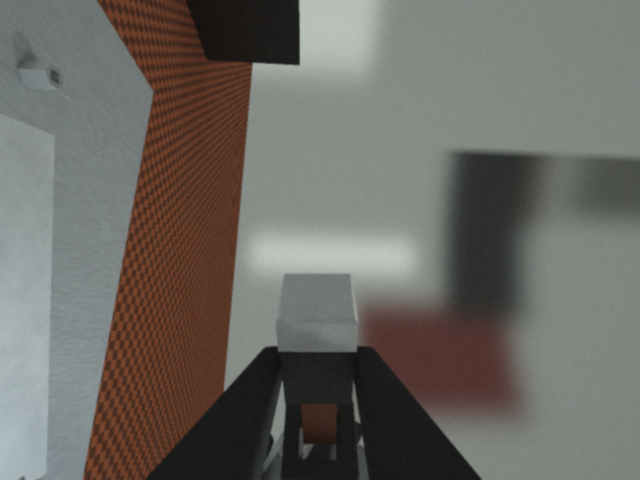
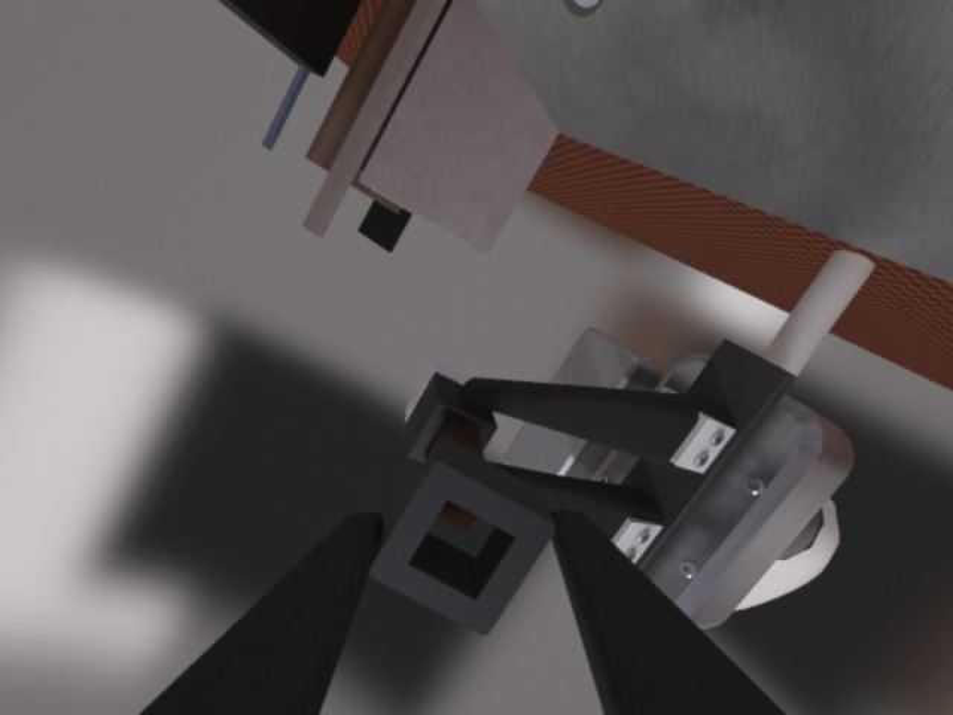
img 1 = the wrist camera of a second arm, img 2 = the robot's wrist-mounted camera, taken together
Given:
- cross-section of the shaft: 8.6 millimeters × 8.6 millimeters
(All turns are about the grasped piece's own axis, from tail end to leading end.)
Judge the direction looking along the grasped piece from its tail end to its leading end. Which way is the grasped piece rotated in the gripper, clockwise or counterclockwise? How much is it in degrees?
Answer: Clockwise, 30.9°

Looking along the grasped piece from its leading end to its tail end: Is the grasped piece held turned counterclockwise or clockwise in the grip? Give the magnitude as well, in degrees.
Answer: Counterclockwise, 30.9°

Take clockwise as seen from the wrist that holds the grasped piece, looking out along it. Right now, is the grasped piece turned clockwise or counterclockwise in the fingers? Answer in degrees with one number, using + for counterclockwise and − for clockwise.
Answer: -30.9
